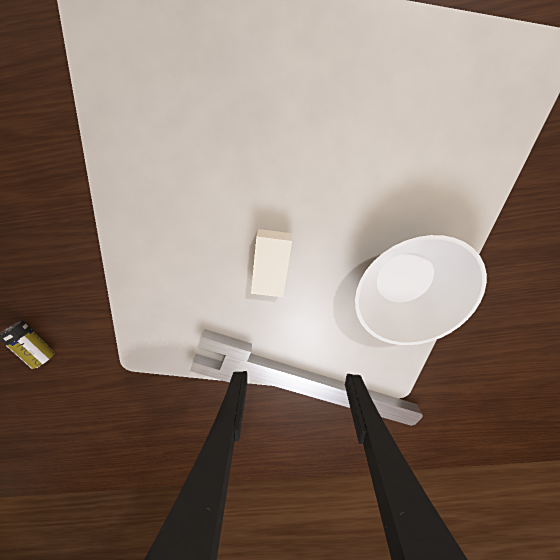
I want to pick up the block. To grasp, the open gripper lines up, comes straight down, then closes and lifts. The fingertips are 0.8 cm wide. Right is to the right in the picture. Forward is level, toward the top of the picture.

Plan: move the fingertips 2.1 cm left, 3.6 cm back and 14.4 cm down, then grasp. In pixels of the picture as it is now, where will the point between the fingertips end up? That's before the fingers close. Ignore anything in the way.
(268, 293)

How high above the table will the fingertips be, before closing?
1.0 cm

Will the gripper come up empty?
Yes

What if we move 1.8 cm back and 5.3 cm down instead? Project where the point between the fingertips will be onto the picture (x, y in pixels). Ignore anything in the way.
(292, 338)

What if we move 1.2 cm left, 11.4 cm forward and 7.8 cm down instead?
(274, 124)

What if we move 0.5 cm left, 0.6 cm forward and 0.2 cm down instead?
(286, 366)

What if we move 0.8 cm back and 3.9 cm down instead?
(293, 340)
